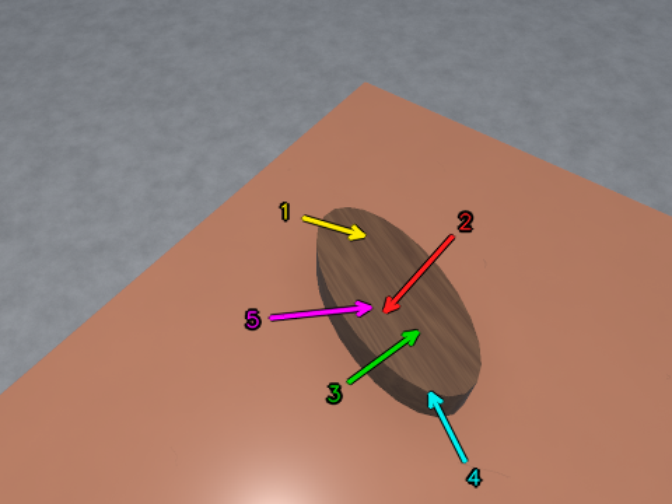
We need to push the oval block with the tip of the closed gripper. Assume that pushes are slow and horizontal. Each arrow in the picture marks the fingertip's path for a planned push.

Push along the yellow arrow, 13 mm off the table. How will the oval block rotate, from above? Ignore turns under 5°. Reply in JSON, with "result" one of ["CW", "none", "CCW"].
{"result": "CW"}
